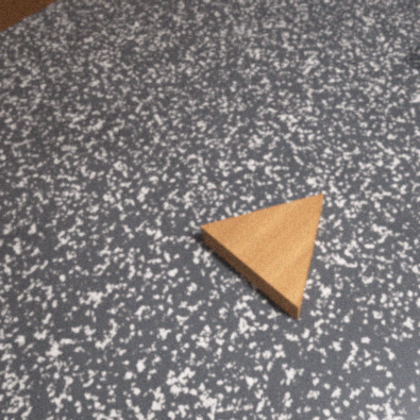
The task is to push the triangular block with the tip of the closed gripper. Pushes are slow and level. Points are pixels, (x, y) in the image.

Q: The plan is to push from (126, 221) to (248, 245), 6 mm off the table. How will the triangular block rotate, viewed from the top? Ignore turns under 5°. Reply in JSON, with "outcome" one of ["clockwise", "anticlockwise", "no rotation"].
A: {"outcome": "no rotation"}
